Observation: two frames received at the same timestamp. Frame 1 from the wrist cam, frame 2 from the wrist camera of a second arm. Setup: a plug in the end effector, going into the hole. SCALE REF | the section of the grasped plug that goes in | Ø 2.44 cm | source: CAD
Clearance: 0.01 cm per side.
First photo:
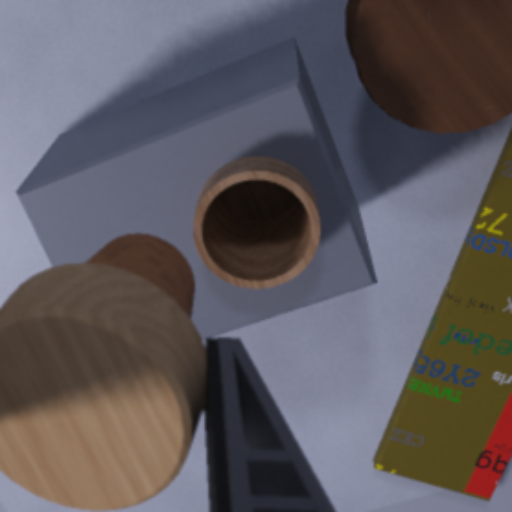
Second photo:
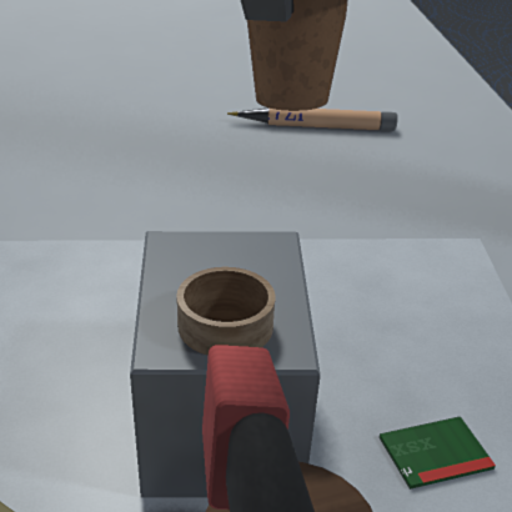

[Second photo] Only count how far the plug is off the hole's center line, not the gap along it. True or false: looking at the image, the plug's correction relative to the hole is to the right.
False
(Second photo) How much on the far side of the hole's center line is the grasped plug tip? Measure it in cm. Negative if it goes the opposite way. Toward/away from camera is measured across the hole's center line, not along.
1.50
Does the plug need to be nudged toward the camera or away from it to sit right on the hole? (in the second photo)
Toward it
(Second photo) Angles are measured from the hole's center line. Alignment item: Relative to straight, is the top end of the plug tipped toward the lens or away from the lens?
The top end is tipped 8.0° away from the lens.
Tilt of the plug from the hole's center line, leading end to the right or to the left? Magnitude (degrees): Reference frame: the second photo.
Right, 1.3 deg
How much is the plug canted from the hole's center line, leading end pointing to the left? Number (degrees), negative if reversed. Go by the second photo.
-1.3
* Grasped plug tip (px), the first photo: (143, 281)
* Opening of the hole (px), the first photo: (255, 231)
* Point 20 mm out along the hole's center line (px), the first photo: (254, 265)
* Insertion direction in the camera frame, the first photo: [0.16, -0.38, 0.91]
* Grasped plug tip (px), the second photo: (291, 100)
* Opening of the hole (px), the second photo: (226, 295)
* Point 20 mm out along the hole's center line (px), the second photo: (227, 236)
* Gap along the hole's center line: 5.26 cm
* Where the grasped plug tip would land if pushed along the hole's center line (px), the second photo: (279, 267)
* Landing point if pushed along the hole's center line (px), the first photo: (171, 188)
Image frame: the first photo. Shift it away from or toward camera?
Away
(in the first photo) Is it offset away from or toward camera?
Toward
